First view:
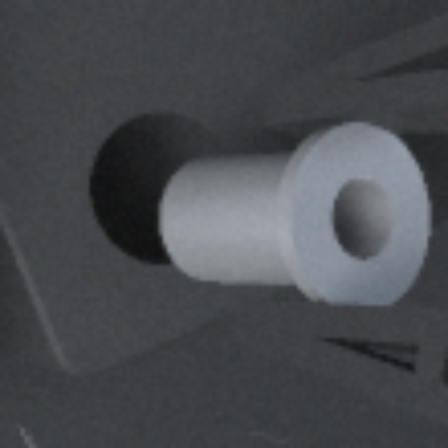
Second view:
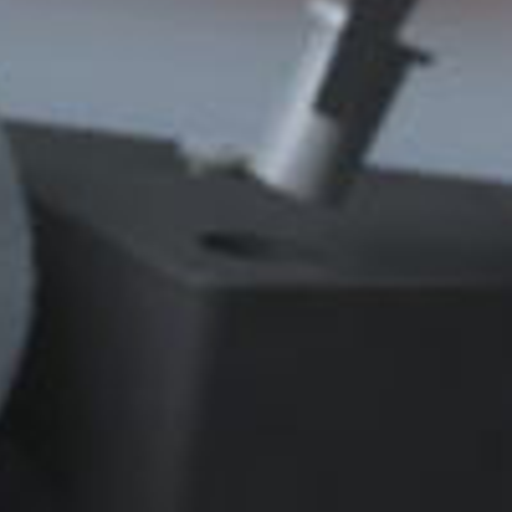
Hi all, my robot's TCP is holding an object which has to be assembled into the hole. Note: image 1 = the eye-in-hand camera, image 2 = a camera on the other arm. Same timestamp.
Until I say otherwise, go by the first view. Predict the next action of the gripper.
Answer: Tilt the object's back end 2.5 deg up in the image and 16.8 deg closer to the camera, pivoting on its tip. Move the object 4 mm up in the image and 2 mm closer to the camera. Then push it straight in.
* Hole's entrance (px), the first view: (164, 188)
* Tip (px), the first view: (211, 219)
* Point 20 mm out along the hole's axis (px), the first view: (228, 179)
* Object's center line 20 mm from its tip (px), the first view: (338, 218)
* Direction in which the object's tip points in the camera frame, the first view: [-0.50, -0.12, 0.86]
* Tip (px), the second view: (295, 187)
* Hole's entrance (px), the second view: (263, 248)
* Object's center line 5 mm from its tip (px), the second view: (312, 152)
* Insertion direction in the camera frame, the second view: [-0.17, 0.99, 0.03]
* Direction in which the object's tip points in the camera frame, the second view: [-0.44, 0.90, -0.05]
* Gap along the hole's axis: 9 mm
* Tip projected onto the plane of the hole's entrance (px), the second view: (284, 256)
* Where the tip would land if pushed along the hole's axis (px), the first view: (183, 221)
